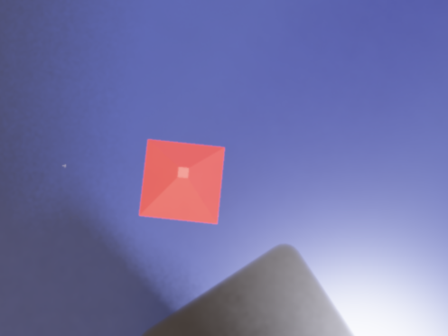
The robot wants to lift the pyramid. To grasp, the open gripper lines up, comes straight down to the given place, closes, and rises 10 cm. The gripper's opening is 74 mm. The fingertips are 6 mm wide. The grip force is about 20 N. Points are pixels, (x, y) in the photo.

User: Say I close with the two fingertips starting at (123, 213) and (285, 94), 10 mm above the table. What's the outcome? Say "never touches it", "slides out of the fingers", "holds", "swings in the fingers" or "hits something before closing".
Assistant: slides out of the fingers
